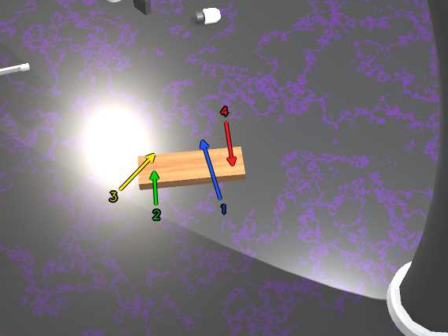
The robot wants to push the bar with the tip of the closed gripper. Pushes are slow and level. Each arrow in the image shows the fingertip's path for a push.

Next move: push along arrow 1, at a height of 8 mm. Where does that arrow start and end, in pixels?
From (220, 198) to (202, 141)

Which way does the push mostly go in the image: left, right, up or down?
up

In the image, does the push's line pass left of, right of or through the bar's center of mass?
Right of it

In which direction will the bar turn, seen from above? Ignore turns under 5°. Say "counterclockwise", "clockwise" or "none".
counterclockwise
